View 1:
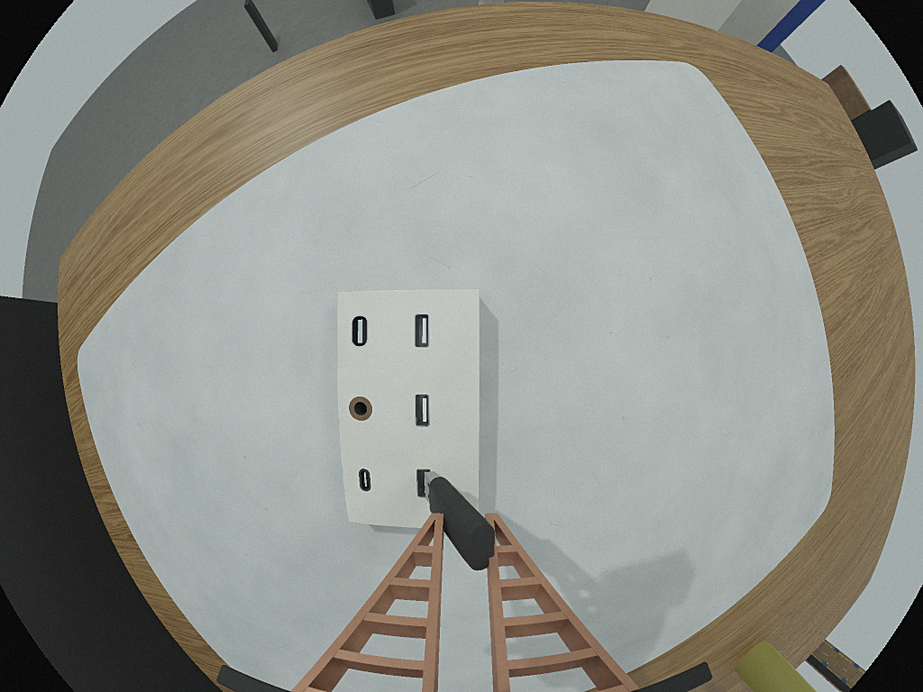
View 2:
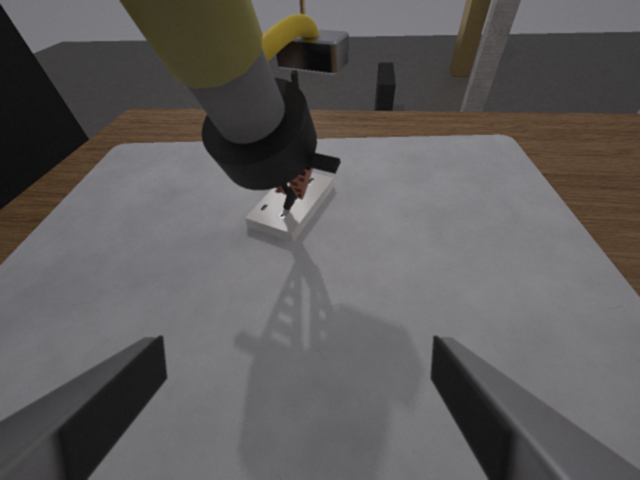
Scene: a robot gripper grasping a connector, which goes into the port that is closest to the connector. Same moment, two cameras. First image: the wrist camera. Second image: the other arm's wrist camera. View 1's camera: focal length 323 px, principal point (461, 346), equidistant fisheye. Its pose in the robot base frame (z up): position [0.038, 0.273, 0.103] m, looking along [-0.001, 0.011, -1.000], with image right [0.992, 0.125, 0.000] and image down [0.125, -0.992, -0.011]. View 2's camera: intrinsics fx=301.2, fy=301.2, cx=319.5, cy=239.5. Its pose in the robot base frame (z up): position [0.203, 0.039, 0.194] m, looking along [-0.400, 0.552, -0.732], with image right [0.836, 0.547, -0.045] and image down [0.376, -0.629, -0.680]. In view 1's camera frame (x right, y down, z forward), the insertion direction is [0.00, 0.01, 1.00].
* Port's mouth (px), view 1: (423, 483)
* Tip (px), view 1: (430, 484)
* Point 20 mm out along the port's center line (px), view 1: (417, 504)
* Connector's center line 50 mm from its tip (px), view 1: (479, 545)
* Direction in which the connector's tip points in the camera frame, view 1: [-0.36, 0.04, 0.93]
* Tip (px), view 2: (286, 212)
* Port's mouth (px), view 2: (284, 213)
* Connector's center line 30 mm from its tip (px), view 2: (292, 193)
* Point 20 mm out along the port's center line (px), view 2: (281, 199)
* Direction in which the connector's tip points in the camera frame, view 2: [-0.29, 0.55, 0.78]
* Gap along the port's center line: 2.4 mm
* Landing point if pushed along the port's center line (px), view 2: (286, 213)
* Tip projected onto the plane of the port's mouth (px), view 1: (430, 482)

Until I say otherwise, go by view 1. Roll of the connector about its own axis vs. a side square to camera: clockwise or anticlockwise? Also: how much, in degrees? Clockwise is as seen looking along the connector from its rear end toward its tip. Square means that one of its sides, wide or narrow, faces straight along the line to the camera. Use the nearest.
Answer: Clockwise, 32.2 degrees

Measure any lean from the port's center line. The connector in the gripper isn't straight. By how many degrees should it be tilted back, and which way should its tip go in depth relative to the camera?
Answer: 7.0°, tip toward the camera

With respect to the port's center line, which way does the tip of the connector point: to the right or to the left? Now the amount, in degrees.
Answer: Left, 19.9 degrees

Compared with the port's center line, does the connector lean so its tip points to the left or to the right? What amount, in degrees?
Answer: Left, 19.9 degrees

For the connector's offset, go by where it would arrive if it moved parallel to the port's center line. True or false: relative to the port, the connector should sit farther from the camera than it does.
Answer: True

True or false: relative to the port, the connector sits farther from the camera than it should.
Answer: False

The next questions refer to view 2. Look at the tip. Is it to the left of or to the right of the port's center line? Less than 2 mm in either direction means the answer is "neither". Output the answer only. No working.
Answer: Right

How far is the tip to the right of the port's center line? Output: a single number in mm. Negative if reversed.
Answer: +2.6

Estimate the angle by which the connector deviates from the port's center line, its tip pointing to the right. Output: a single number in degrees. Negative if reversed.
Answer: -17.6
